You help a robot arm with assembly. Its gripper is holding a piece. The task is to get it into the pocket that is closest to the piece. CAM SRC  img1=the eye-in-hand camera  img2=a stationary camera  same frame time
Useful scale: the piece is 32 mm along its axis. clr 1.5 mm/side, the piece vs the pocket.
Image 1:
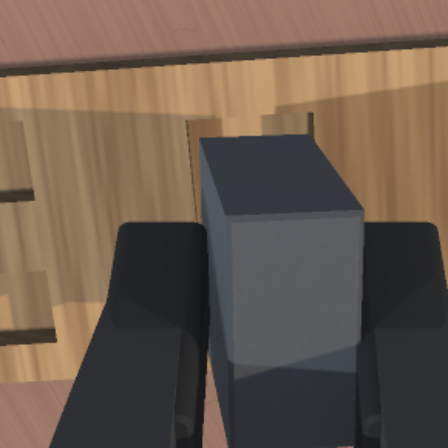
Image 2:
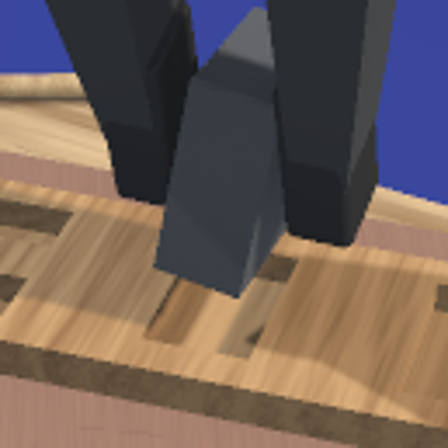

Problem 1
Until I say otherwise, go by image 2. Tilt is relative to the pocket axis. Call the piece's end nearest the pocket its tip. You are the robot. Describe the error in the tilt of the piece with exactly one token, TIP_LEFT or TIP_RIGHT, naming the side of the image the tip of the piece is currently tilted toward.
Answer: TIP_LEFT
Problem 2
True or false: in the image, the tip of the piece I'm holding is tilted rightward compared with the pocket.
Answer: False
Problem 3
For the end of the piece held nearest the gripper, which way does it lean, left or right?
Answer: right
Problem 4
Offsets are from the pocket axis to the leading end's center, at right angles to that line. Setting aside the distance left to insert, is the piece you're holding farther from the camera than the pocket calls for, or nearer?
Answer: Farther
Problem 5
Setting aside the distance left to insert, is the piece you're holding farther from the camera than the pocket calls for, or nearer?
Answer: Farther
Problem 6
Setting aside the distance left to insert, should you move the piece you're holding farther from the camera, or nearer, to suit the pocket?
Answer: Nearer
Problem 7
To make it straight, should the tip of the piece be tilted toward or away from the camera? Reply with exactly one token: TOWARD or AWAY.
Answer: TOWARD
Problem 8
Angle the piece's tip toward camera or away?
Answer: toward
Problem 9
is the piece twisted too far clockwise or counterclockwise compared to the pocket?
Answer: clockwise
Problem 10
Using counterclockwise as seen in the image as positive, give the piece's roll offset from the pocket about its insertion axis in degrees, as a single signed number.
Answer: -4
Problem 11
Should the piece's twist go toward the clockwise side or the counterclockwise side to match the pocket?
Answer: counterclockwise
